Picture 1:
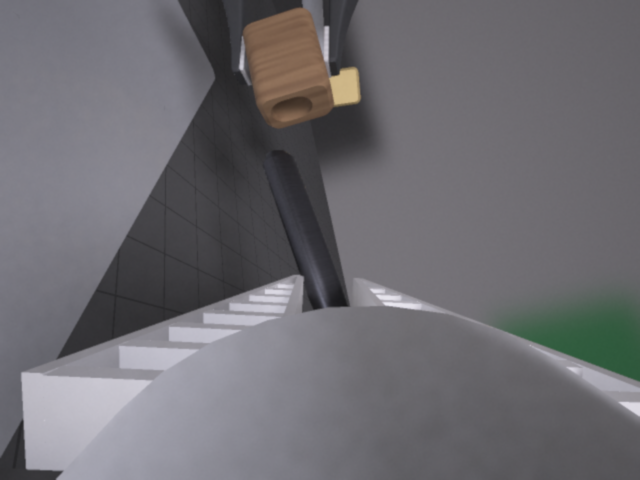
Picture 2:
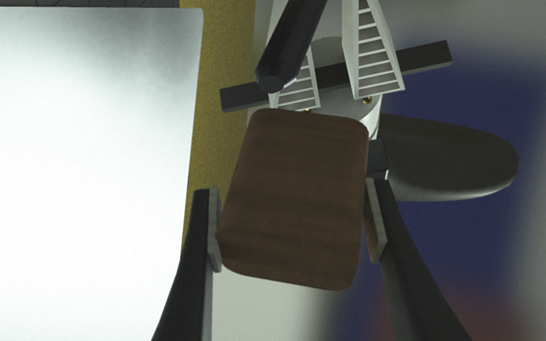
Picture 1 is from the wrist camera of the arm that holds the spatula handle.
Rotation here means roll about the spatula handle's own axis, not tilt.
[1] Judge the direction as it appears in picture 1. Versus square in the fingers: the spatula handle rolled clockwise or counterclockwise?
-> Clockwise

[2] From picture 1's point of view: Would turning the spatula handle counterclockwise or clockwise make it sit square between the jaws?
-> Counterclockwise

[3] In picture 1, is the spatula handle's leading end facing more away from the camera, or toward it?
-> Away

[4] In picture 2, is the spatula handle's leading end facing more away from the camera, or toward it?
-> Toward
